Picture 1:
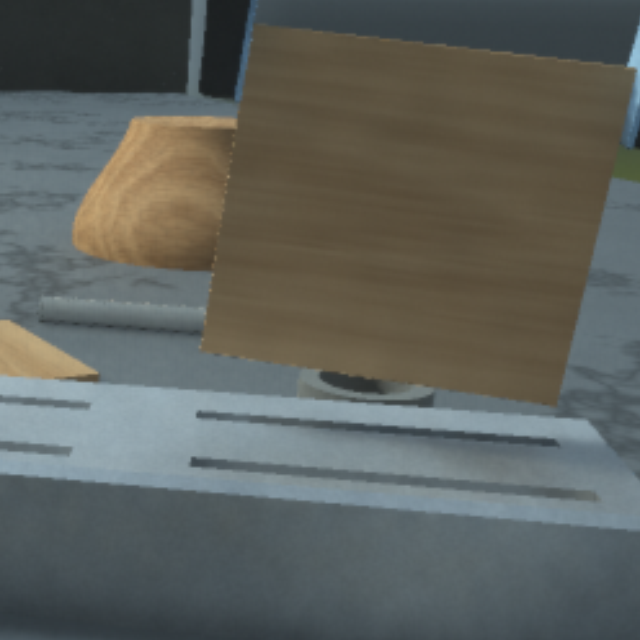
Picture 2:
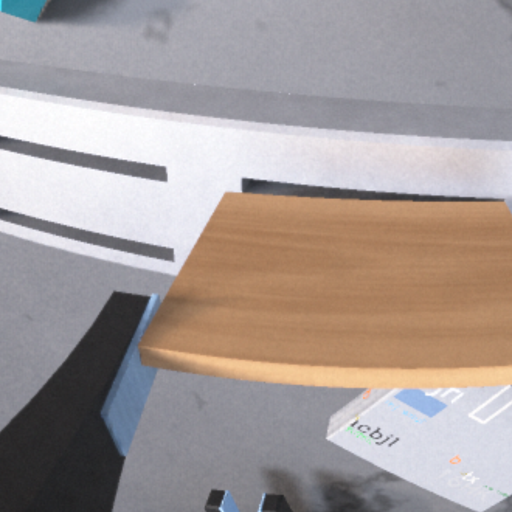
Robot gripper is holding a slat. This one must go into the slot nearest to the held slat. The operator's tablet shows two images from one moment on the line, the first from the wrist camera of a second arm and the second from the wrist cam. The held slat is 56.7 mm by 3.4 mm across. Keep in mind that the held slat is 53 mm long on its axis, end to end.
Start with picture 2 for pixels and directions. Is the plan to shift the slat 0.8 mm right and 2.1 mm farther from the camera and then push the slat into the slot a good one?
Not yet. Swing the slat's tail end 5° left and 4° farther from the camera, pivoting on its leading end. Then make that move, and push it straight in.
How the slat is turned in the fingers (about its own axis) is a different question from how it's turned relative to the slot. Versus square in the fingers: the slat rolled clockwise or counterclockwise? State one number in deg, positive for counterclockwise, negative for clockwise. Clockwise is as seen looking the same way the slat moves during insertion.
-1
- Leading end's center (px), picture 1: (373, 376)
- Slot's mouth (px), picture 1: (372, 428)
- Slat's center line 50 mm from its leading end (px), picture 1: (435, 63)
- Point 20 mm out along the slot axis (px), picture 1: (385, 309)
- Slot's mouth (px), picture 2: (370, 199)
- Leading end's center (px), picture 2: (365, 207)
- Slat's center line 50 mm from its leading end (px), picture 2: (363, 366)
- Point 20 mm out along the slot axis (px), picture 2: (361, 246)
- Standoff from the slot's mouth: 8.2 mm
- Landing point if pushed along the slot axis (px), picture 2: (368, 189)
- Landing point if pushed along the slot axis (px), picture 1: (368, 423)
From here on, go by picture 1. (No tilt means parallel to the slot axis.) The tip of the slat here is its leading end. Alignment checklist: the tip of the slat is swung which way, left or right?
left
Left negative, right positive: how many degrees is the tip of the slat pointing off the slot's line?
-5°
